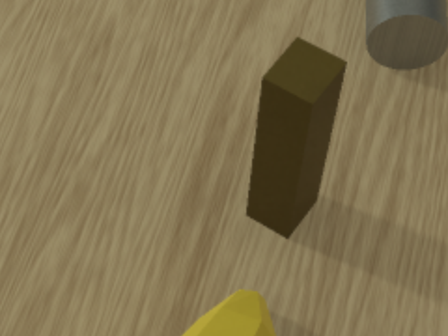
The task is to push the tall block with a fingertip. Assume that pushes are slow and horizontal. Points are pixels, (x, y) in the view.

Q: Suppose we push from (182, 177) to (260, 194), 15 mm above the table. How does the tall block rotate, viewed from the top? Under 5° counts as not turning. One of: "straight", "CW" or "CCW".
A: CCW

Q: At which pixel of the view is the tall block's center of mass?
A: (292, 145)

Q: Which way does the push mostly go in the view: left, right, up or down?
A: right
